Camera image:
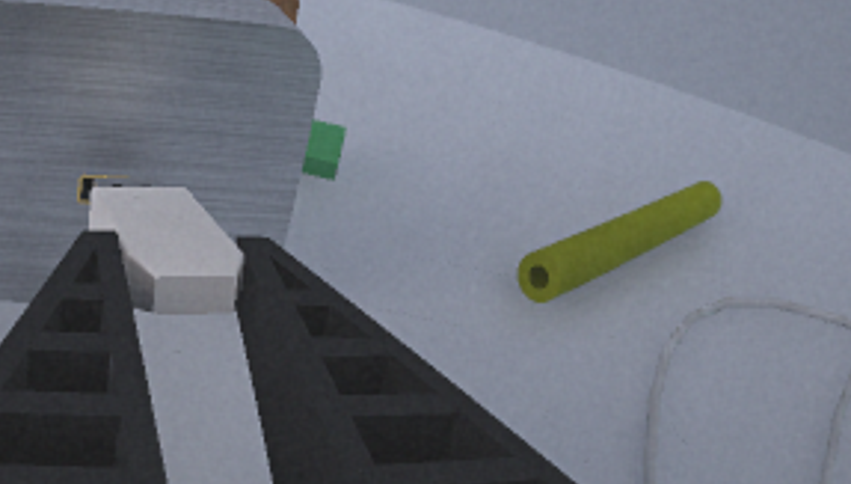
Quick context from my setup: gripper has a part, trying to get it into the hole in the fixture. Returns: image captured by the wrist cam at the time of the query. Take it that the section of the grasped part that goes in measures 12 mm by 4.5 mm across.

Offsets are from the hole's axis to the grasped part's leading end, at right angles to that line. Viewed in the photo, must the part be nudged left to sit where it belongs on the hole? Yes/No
Yes

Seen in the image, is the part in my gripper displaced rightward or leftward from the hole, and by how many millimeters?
Rightward, 2.3 mm

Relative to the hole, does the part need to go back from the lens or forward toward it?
Back from the lens, 4.1 mm.

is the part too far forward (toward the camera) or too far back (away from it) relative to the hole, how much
too far forward, 4.1 mm

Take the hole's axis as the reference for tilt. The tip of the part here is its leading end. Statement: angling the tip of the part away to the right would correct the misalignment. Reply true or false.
true

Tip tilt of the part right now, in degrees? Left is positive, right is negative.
+7°

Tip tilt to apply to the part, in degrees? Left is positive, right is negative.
-7°

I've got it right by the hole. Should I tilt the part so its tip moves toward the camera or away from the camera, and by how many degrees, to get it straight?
Tip toward the camera, 9°
